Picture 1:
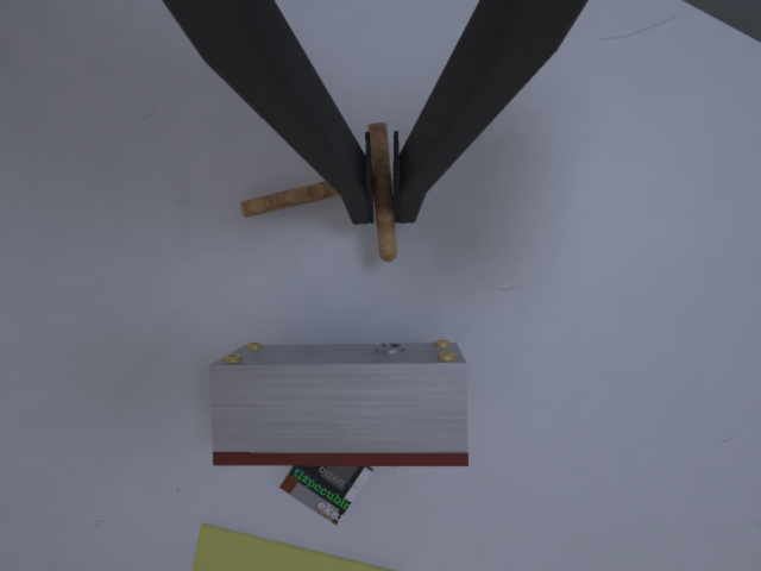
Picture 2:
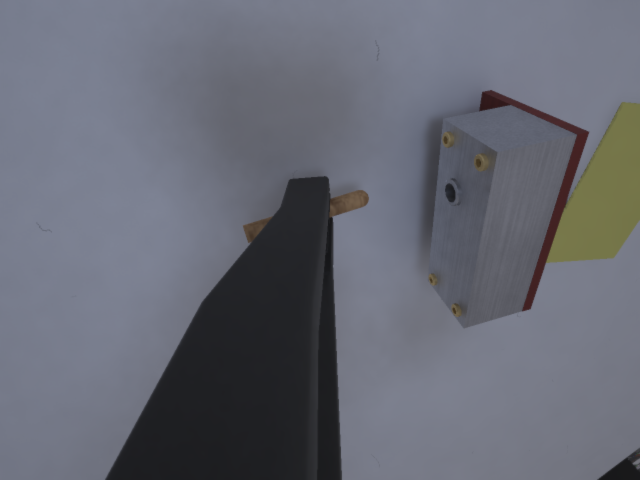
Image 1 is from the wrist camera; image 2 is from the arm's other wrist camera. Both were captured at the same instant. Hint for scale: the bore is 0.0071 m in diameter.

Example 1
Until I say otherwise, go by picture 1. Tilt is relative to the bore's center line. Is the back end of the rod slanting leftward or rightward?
It slants leftward.

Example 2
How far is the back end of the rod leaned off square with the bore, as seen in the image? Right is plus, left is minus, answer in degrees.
-3°

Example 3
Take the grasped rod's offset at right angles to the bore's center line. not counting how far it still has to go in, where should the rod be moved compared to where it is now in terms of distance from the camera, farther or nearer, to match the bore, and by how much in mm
nearer, 10.2 mm

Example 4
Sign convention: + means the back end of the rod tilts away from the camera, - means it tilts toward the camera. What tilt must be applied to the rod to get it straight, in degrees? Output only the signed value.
+3

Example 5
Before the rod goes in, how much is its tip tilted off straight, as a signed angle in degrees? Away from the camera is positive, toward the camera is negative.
+3°

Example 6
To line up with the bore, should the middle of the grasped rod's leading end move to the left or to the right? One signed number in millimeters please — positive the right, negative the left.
-0.3
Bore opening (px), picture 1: (390, 345)
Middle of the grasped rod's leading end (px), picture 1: (388, 262)
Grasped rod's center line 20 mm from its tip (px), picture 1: (384, 204)
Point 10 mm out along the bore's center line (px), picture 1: (389, 315)
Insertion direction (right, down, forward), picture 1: [0.03, 1.00, 0.07]
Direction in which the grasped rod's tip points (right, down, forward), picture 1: [0.09, 0.99, 0.11]
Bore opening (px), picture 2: (450, 192)
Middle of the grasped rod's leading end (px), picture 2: (368, 196)
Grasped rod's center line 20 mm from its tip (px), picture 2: (316, 212)
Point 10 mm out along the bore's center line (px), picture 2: (424, 198)
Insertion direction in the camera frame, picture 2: [0.96, -0.23, 0.16]
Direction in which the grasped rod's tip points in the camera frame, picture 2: [0.94, -0.30, 0.16]
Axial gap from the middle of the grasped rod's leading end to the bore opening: 27.4 mm
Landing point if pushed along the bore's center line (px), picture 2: (436, 180)
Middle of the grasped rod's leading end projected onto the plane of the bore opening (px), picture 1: (390, 339)
